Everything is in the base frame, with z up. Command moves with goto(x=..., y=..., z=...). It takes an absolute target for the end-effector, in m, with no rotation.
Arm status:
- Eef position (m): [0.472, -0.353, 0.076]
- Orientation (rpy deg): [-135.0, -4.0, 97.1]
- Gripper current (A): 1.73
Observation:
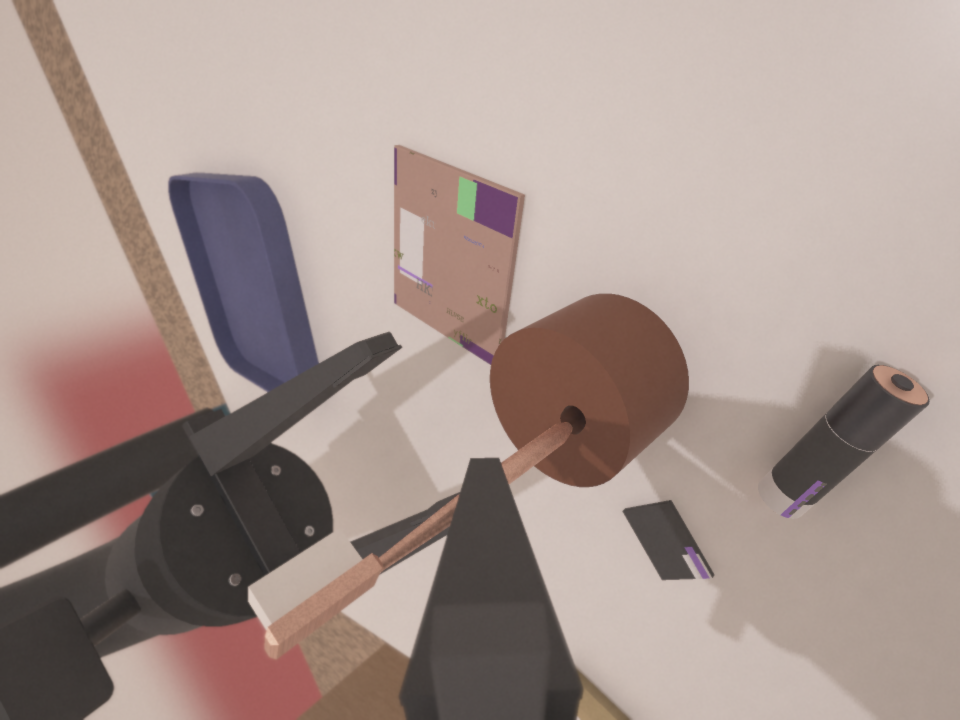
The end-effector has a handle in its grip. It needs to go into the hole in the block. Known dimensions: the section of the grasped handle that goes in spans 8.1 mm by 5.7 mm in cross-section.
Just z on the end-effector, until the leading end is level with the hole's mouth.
goto(x=0.472, y=-0.353, z=0.072)

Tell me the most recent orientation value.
[-135.0, -4.0, 97.1]
